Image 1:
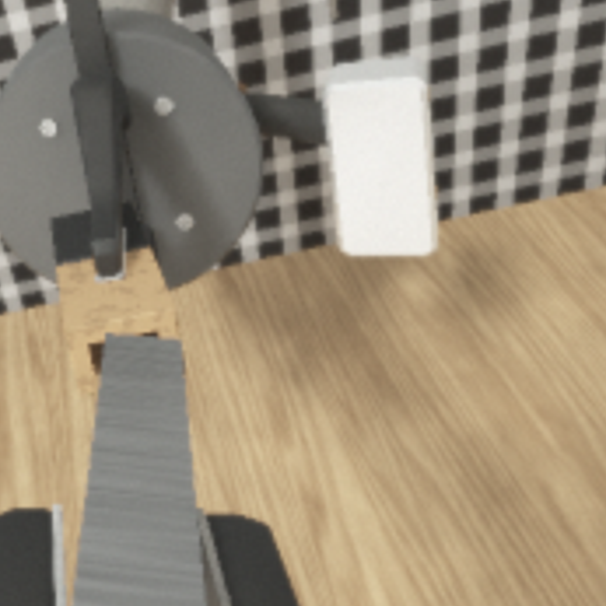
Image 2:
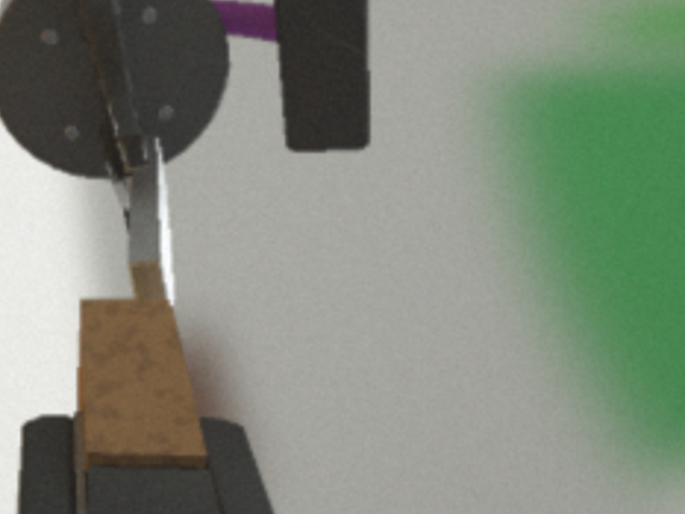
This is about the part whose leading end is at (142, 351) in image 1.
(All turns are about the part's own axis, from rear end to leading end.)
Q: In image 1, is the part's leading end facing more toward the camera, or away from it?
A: away
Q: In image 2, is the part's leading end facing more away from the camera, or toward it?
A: toward
